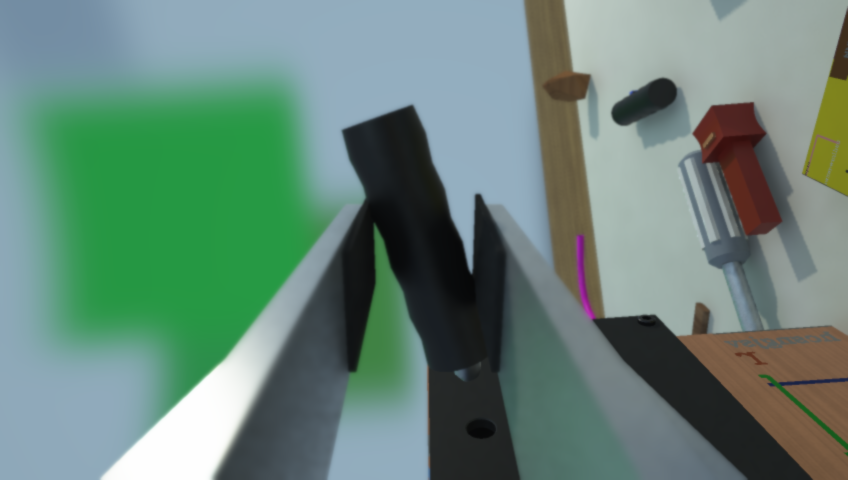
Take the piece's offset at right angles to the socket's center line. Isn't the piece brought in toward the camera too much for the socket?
Yes
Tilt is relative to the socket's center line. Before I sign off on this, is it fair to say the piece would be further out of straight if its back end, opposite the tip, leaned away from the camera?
Yes
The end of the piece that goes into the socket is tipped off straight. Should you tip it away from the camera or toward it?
away
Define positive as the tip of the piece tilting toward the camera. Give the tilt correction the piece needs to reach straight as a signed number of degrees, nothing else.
-2
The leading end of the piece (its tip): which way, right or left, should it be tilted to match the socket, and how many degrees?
Left, 15°
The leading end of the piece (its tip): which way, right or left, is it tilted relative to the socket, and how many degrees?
Right, 15°
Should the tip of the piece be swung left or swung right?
It should be swung left.
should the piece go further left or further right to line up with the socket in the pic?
further right
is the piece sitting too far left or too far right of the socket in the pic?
too far left
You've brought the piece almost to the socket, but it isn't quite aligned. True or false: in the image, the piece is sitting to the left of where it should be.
True
